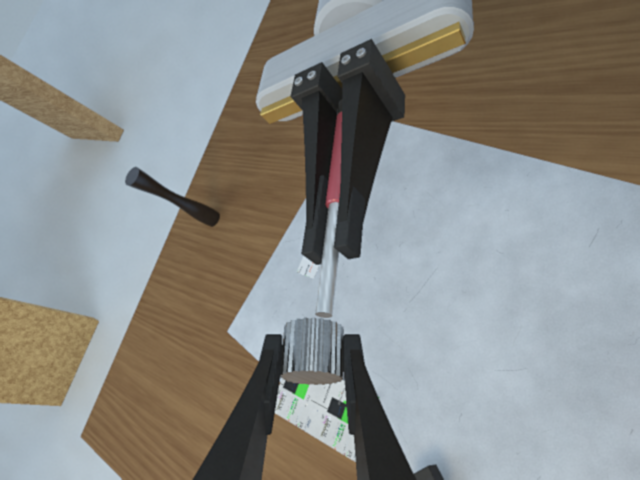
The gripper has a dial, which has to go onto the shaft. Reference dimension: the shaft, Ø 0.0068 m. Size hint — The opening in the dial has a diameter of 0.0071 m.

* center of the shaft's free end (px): (323, 315)
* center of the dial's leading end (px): (314, 327)
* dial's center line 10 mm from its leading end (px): (312, 353)
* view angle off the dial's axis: 71.3°
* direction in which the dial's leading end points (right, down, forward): [0.04, -0.87, 0.50]
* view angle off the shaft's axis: 71.4°
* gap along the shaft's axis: 5.1 mm
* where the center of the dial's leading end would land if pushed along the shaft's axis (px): (315, 315)
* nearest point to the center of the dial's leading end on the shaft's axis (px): (322, 327)

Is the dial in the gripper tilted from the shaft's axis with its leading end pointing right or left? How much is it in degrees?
4.4° left

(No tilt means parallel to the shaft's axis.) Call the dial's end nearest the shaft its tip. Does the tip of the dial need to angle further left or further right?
Further right

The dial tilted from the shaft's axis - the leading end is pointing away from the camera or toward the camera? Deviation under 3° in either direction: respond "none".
none

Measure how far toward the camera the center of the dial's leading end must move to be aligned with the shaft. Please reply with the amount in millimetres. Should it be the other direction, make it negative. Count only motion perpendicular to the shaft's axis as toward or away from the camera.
1.5

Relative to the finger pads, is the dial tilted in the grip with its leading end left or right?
right
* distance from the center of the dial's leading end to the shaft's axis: 3.5 mm
